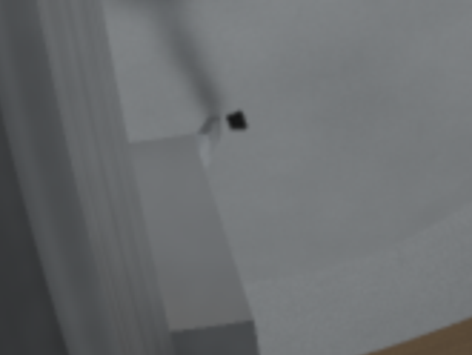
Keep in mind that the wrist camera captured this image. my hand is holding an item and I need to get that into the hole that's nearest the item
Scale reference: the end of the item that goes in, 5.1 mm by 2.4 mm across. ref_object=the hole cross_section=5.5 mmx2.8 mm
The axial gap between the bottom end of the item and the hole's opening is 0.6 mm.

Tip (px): [218, 120]
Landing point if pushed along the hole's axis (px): [218, 118]
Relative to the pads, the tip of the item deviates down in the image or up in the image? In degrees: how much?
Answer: 0 degrees
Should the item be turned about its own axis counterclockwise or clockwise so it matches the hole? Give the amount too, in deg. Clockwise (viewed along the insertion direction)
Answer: Can't tell exactly from this view: probably between 20 degrees clockwise and 19 degrees counterclockwise. I'd look again from closer, or from another side.
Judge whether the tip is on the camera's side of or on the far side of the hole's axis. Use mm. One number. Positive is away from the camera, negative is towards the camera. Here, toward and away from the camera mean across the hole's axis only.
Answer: -1.6
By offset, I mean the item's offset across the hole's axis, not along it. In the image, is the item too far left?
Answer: Yes
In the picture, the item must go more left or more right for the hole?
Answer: More right
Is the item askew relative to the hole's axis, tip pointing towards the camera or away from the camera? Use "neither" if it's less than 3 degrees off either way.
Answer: Away
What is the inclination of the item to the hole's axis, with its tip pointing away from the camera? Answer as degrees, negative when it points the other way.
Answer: 27
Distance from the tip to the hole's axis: 3.6 mm
